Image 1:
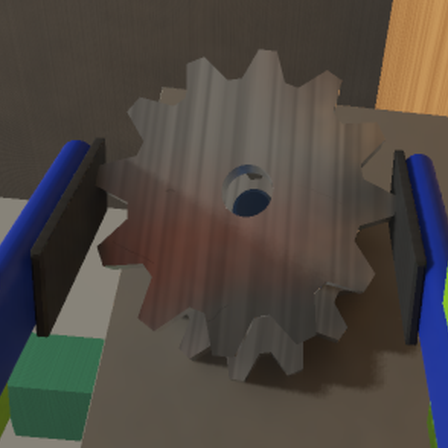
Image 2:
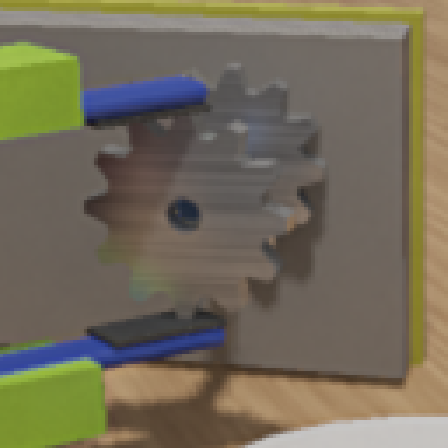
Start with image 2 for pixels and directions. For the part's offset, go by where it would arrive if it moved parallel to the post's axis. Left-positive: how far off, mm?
-1.0 mm

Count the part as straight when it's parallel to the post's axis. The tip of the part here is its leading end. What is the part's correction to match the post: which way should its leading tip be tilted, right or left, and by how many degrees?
Left, 6 degrees

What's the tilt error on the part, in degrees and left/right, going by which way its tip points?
6° right

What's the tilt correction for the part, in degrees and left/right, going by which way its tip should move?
6° left

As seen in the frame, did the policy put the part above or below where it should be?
Above
